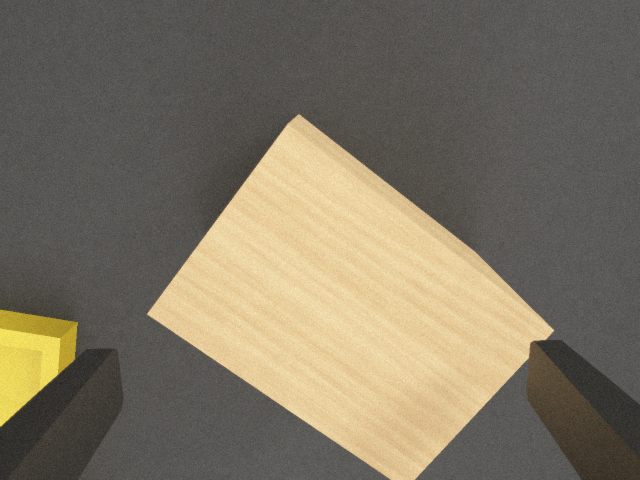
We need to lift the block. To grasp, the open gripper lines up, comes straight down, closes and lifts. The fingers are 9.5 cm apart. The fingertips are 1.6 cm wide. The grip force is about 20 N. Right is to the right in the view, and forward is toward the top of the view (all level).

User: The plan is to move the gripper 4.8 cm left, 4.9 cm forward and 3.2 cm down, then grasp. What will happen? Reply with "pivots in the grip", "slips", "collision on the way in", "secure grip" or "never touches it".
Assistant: collision on the way in

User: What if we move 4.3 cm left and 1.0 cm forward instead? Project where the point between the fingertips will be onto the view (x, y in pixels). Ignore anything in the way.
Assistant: (136, 330)

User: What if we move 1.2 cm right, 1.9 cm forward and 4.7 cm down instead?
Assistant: (361, 242)
